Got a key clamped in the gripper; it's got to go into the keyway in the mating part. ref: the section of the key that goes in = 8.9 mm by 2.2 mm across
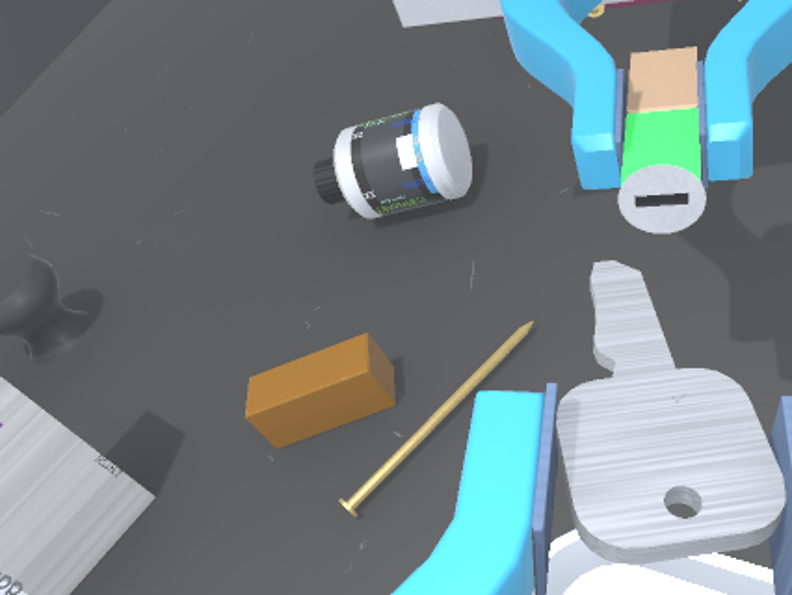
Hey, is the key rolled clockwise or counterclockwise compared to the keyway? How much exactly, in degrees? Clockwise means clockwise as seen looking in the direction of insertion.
8.7 degrees clockwise

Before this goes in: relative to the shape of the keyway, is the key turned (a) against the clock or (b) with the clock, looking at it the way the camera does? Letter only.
b

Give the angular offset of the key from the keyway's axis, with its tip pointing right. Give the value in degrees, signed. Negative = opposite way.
-15.4

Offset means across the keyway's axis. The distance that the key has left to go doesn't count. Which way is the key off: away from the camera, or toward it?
toward

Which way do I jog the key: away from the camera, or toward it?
away
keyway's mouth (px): [661, 200]
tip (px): [603, 267]
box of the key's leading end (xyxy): [594, 260, 613, 274]
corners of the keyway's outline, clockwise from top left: [634, 196], [688, 192], [689, 203], [635, 207]
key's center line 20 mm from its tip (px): [637, 372]
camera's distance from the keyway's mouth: 15.1 cm
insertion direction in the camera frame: [0.12, -0.71, 0.70]
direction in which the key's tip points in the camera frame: [-0.15, -0.68, 0.72]
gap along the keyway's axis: 30 mm
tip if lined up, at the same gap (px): [658, 324]
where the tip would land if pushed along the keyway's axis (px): [614, 145]
